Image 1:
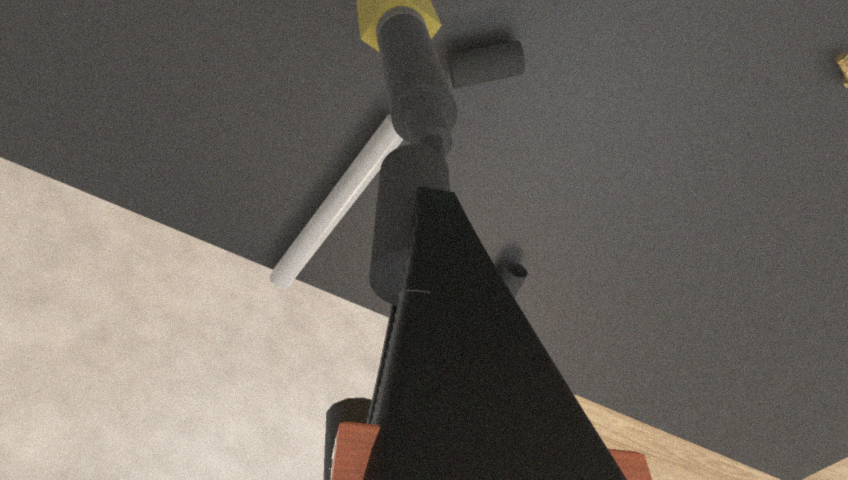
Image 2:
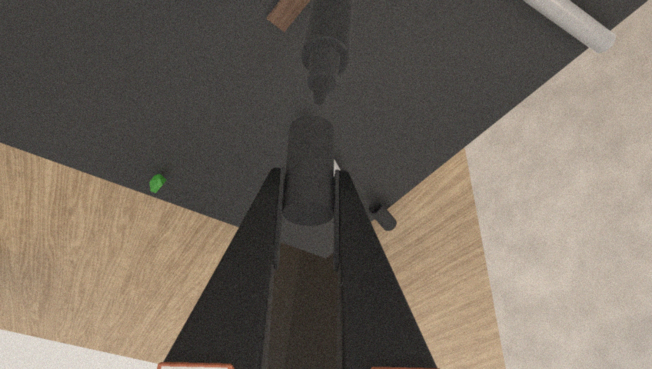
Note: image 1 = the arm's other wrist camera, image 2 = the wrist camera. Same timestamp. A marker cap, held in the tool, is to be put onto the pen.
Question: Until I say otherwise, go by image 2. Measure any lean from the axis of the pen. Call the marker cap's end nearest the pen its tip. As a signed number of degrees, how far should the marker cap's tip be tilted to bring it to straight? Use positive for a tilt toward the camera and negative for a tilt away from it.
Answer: -6°

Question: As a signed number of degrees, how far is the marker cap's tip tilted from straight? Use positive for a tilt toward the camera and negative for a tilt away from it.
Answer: +6°

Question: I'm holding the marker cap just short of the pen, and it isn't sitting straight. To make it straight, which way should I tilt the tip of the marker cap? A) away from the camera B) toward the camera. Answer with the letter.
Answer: A

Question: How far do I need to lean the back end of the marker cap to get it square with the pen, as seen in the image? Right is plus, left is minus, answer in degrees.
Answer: -5°

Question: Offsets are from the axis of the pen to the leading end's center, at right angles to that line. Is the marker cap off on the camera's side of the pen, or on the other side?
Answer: the other side

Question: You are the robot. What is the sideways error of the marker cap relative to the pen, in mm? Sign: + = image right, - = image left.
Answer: -1 mm

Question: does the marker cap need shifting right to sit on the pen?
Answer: yes

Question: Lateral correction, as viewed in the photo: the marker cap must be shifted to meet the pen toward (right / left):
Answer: Right
